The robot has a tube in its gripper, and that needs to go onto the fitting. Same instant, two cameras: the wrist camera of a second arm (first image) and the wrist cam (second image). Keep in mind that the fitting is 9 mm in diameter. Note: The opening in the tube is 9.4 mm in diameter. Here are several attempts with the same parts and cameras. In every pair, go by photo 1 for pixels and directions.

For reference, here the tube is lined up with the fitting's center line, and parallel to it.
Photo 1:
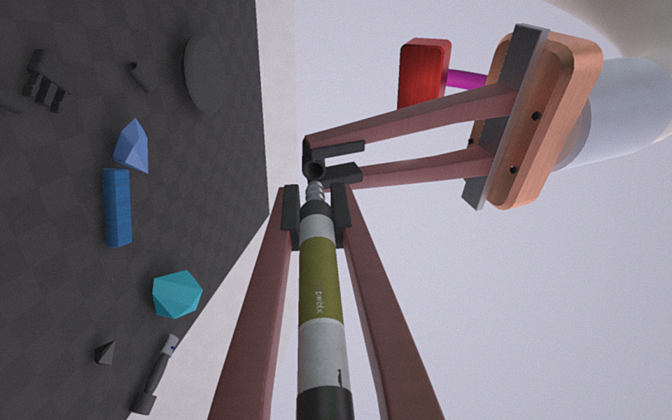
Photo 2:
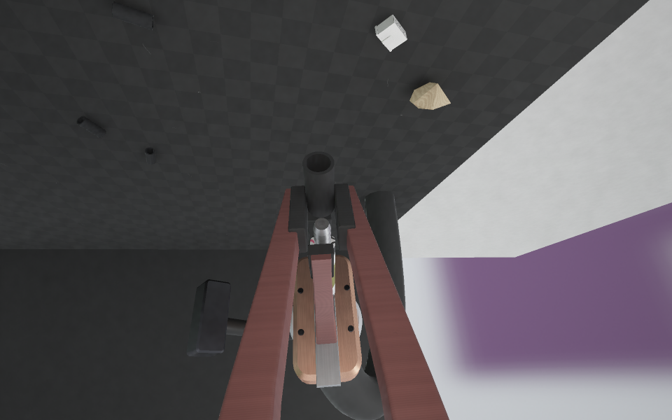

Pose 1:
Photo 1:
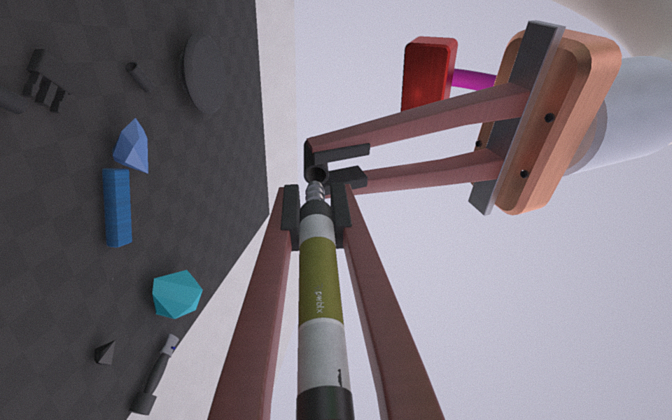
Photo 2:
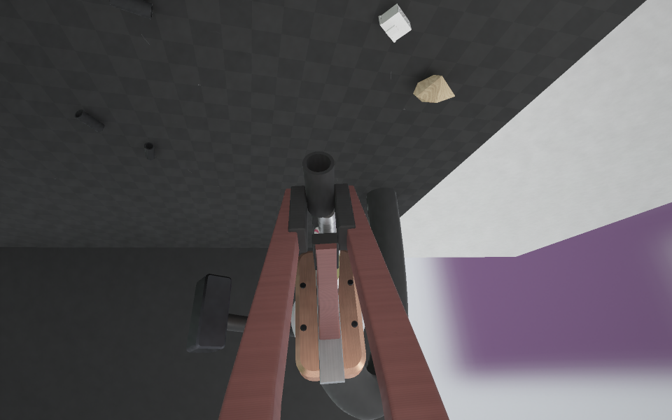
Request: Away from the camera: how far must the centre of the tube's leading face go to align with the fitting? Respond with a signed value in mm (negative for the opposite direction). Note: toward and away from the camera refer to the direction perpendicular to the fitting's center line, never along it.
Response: 2.7

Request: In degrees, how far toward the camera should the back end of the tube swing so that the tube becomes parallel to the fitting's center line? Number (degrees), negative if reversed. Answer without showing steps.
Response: 0

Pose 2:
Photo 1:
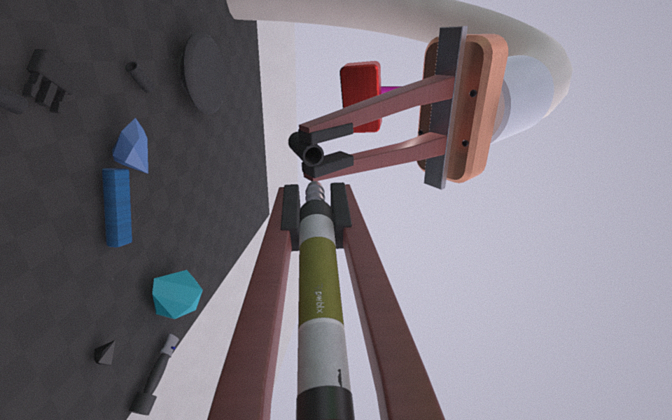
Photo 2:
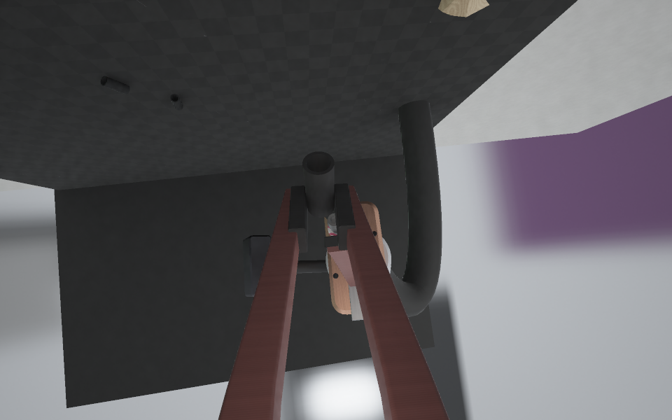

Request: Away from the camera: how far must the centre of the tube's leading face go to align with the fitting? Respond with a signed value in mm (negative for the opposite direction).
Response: 2.1

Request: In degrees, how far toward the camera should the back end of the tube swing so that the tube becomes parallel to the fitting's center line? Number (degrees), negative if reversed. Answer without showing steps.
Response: 11

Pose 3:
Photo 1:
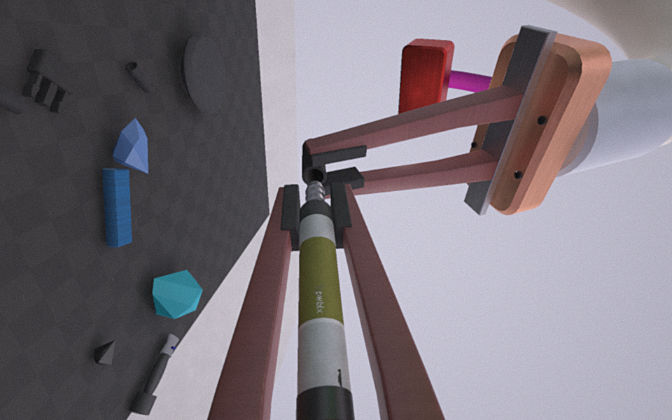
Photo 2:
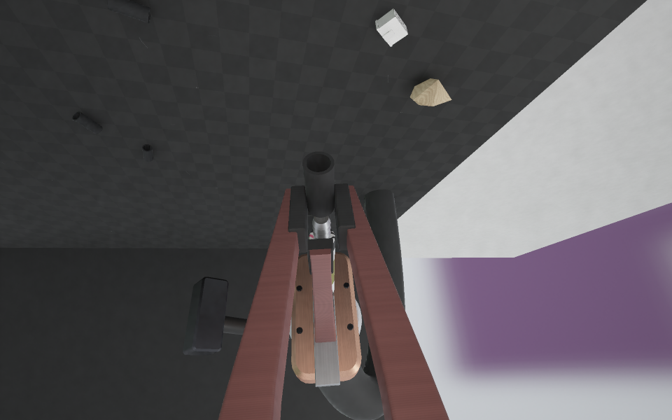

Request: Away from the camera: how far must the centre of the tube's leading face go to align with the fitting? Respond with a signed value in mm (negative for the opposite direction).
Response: -0.1

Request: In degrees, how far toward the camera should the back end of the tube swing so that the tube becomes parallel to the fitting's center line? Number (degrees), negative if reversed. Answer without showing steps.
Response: 0
